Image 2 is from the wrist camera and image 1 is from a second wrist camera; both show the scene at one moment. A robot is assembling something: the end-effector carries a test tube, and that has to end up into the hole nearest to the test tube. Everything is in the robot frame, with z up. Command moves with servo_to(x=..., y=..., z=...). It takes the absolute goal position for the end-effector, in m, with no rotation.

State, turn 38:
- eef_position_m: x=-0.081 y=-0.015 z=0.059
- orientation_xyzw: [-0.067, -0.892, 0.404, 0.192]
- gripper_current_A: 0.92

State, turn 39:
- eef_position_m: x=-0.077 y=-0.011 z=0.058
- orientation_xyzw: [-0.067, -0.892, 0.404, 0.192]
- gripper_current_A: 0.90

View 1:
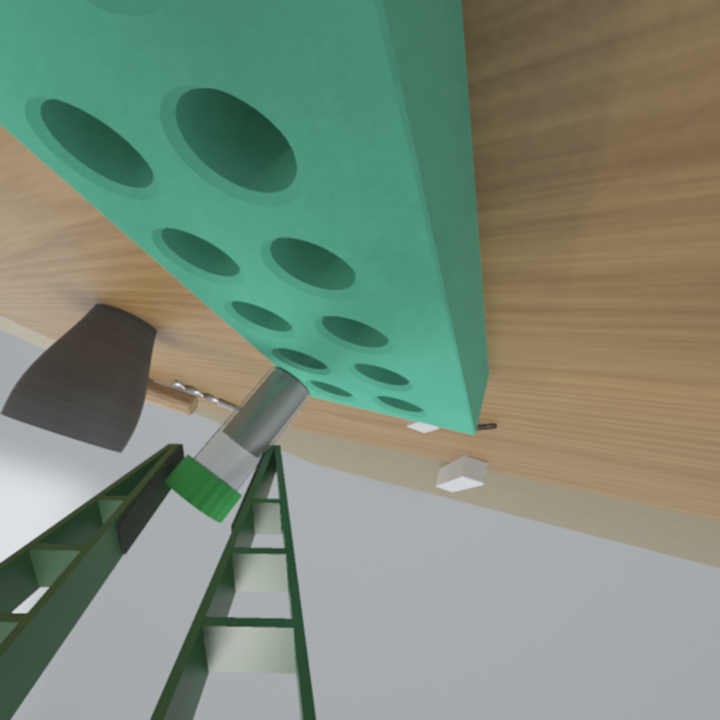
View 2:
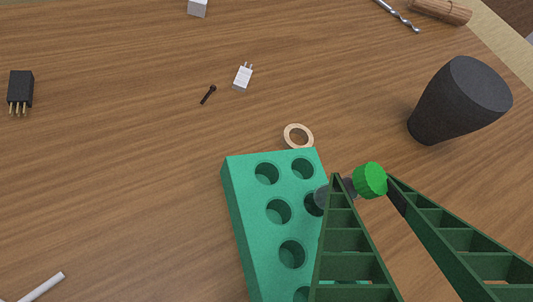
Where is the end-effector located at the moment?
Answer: x=-0.077 y=-0.011 z=0.058
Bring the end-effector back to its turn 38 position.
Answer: servo_to(x=-0.081, y=-0.015, z=0.059)
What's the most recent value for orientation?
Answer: [-0.067, -0.892, 0.404, 0.192]
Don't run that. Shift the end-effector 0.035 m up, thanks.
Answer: servo_to(x=-0.077, y=-0.011, z=0.093)
